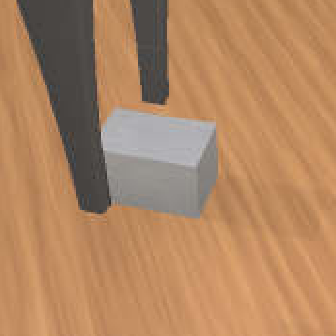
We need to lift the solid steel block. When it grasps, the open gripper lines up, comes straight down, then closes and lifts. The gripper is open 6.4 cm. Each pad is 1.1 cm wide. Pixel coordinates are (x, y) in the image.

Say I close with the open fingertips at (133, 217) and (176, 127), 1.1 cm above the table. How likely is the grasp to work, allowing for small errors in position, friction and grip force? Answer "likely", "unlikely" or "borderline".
likely
